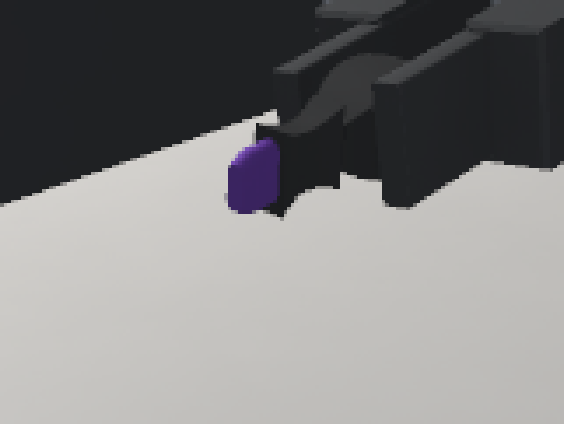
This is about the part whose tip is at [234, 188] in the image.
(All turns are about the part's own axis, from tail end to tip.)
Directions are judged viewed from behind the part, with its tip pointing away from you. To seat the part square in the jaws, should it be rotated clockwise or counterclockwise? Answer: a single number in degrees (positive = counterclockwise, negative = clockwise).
-10
